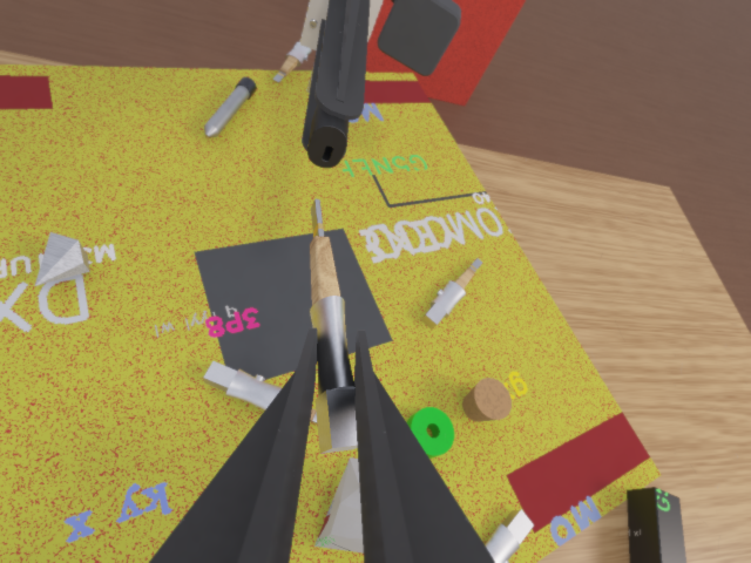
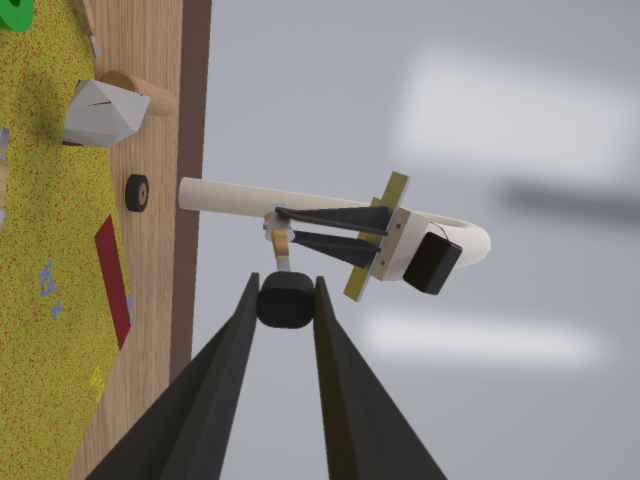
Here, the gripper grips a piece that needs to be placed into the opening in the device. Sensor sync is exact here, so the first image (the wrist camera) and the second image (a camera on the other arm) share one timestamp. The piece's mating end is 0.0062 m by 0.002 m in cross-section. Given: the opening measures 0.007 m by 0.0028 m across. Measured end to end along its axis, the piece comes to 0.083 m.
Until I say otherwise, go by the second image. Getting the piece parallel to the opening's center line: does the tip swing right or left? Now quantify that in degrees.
Left, 10 deg
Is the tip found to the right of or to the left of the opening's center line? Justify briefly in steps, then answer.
Tip at (284, 270), opening at (282, 286)
Gap along the axis ≈ 29.2 mm
Pushed straight in, it lands at (278, 291)
Its miss has a component of 2.2 px left
Scale that way ≈ 2.62 px/mm
Offset = 2.2 / 2.62 = 0.8 mm
So: Left
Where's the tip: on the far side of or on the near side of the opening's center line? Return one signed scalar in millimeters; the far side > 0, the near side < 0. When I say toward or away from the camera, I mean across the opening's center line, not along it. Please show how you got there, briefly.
The second image: tip at (284, 270), opening at (282, 286)
The first image: tip at (315, 204), opening at (327, 154)
Let g be the gap along the axis, d the offset away from the second image's camera, and s the offset to the right in the second image
s ≈ -0.8 mm
In the second image it looks 7.2 mm out along the axis: 0.33 g - 0.94 d - 0.01 s = 7.2
In the first image it looks 17.7 mm out along the axis: 0.58 g - 0.02 d - 0.81 s = 17.7
Solving: g = 29.5 mm, d = 2.7 mm
So: 2.7
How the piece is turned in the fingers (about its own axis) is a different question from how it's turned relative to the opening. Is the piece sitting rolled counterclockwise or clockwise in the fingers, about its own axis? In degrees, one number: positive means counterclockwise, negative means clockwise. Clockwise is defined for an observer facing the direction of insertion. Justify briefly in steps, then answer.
Across its tip, its midline runs from (277, 270) to (290, 270)
Square in the fingers, that would run from (277, 268) to (290, 272)
So it's rolled about 18° clockwise
So: -18
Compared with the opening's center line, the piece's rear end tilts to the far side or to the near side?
Near side
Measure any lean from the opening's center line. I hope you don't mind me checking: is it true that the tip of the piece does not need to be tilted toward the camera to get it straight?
No
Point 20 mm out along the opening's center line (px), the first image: (324, 186)
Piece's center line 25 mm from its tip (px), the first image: (322, 265)
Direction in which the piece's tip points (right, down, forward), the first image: [-0.15, -0.89, 0.43]
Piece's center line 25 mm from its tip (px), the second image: (281, 247)
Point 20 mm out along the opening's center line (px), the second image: (285, 271)
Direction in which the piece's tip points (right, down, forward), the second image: [0.15, 0.41, -0.90]
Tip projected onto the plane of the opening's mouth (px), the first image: (321, 154)
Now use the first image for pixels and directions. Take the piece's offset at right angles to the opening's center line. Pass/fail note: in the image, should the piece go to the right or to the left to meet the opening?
To the right
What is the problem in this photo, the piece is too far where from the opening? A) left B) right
A
